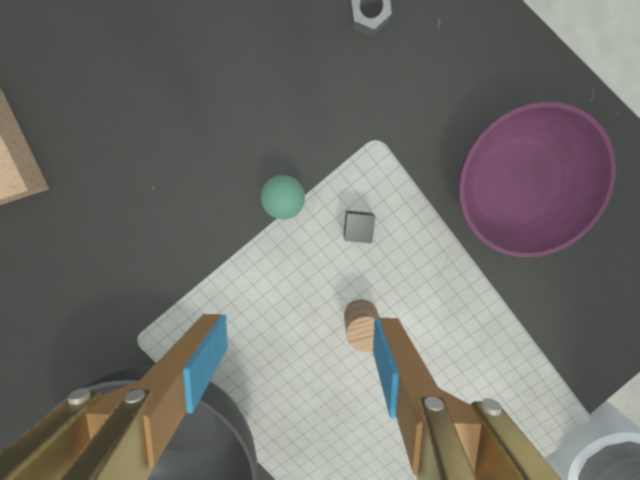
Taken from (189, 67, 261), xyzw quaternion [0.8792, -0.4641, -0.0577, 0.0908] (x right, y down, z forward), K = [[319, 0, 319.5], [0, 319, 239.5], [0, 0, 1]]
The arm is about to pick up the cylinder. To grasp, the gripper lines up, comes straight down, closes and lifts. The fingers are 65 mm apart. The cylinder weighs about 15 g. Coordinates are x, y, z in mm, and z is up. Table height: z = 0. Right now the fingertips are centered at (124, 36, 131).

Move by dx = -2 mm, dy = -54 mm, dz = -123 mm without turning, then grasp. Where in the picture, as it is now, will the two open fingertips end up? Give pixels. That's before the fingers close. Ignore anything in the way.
(325, 294) and (403, 296)

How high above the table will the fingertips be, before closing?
8 mm

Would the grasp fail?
Yes.

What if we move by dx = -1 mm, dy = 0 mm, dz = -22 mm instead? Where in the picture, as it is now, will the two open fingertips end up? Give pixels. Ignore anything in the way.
(239, 312) and (365, 314)

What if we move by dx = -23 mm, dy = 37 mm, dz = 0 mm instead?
(130, 326) and (275, 330)
